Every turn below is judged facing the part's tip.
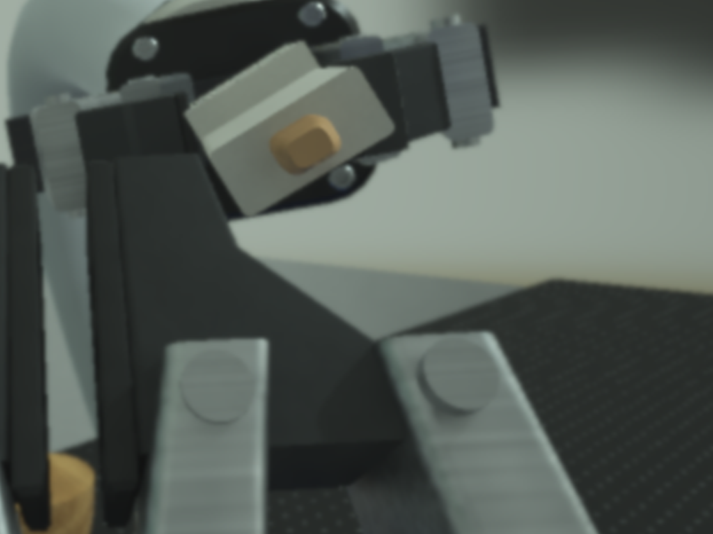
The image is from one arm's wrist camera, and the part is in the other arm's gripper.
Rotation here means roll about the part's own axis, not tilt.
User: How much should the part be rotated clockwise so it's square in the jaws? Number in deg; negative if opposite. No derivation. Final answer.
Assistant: 21
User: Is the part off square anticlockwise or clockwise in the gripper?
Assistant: anticlockwise
